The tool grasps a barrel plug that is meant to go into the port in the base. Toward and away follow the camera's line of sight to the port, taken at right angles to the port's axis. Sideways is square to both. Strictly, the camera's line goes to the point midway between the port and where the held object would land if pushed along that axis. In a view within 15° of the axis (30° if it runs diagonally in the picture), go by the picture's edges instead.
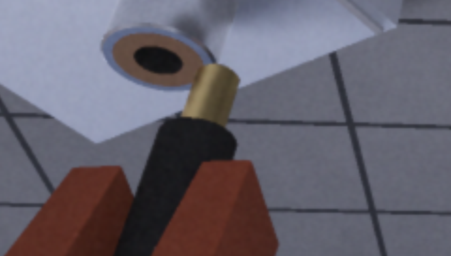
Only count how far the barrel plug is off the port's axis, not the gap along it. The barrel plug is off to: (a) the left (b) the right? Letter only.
b

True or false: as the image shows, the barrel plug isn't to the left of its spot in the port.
True

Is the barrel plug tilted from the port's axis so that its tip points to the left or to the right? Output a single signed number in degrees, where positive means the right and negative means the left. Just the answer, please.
+0.1
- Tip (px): (219, 72)
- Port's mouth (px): (158, 60)
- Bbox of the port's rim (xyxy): [133, 45, 183, 74]
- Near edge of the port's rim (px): (162, 47)
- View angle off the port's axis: 54.2°
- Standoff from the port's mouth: 1 mm
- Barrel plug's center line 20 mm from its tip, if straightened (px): (178, 199)
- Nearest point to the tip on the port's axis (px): (156, 67)
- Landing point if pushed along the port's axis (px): (222, 65)
